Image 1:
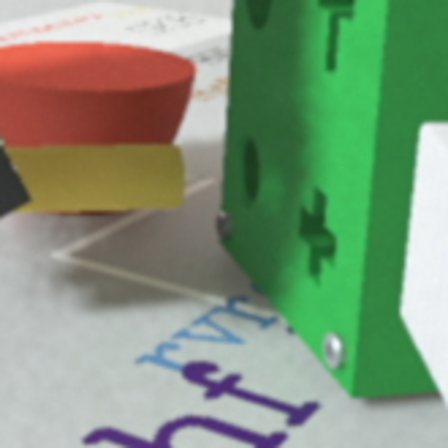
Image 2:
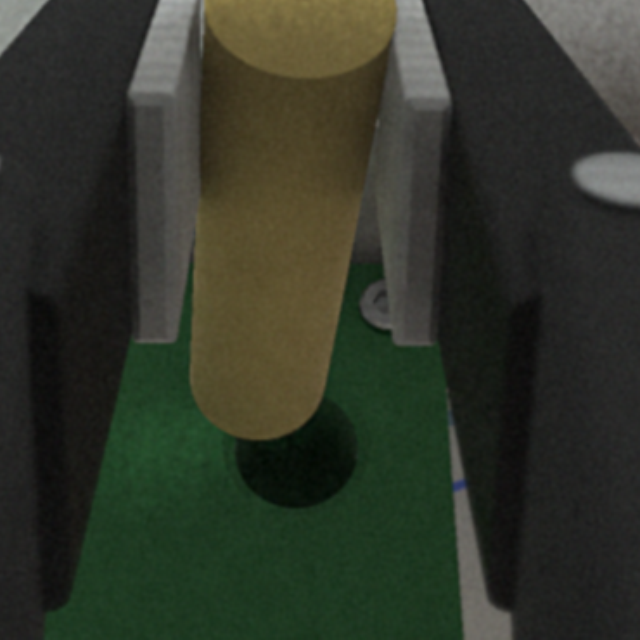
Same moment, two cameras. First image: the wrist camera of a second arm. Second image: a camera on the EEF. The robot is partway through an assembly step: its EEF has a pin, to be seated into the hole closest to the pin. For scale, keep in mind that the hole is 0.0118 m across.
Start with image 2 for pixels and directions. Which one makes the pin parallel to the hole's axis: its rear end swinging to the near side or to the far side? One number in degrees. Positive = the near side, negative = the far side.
0.0

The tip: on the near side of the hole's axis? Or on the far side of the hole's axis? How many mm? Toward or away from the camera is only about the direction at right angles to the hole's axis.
0.7 mm to the near side
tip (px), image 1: (177,176)
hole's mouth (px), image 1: (247,170)
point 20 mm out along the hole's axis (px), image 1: (143,175)
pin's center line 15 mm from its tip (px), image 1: (96,178)
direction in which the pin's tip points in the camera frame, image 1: [0.98, -0.02, 0.18]
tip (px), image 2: (258,375)
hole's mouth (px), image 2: (296,442)
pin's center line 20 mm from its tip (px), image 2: (273,247)
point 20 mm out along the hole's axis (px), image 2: (300,336)
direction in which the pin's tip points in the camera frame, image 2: [-0.11, 0.68, 0.73]
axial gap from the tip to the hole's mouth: 14.5 mm
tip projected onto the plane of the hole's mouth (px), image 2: (258,449)
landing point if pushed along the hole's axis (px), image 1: (253,172)
